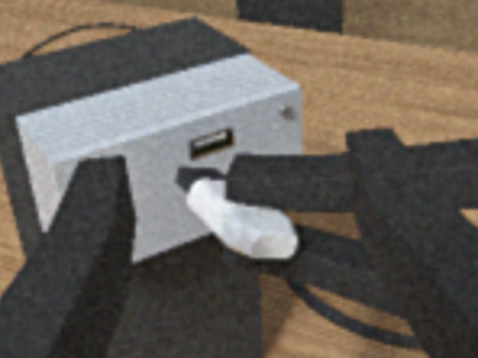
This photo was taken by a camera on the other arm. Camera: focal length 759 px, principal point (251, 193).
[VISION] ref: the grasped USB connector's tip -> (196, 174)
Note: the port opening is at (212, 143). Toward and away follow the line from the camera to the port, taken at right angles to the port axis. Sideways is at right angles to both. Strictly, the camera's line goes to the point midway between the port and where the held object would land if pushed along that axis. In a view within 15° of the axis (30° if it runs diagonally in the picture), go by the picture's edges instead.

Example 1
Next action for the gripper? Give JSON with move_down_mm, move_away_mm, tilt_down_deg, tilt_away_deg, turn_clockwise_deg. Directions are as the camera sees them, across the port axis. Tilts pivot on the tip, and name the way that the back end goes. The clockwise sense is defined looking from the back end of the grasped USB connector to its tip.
{"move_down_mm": -8.9, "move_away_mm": 1.4, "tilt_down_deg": 0, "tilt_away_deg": 2, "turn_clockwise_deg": -22}

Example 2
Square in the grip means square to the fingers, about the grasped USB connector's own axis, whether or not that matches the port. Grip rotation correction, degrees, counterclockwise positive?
+17.0°

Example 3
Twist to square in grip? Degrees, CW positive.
-17.0°

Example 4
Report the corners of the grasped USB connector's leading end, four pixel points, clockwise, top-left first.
(178, 165), (218, 168), (213, 183), (174, 181)

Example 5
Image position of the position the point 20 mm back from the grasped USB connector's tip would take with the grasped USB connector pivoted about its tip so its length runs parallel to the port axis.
(235, 210)

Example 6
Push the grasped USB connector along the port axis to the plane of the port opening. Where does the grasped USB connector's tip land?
(187, 166)
